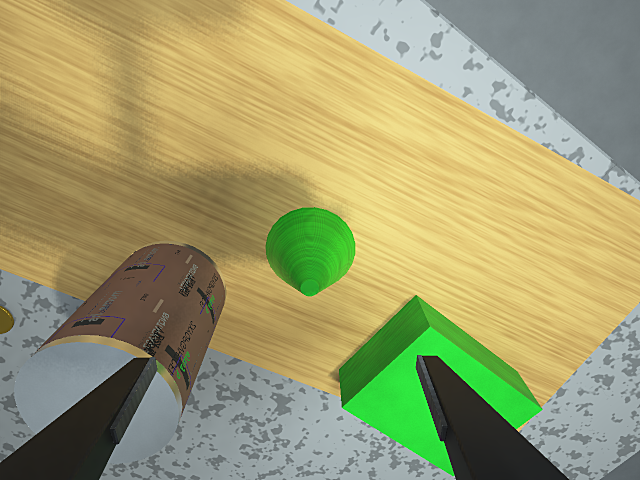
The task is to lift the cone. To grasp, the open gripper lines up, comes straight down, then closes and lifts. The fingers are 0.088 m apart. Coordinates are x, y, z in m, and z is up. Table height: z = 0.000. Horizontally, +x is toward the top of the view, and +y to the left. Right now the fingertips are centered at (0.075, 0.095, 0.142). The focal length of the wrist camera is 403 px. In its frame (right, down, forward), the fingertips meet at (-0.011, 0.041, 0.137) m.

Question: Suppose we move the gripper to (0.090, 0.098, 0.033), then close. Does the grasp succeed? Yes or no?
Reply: No

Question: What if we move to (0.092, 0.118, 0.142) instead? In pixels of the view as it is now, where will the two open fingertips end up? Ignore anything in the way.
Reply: (77, 321) and (350, 320)

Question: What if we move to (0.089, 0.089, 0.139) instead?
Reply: (174, 324) and (438, 322)

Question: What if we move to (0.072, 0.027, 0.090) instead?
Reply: (347, 290) and (536, 289)
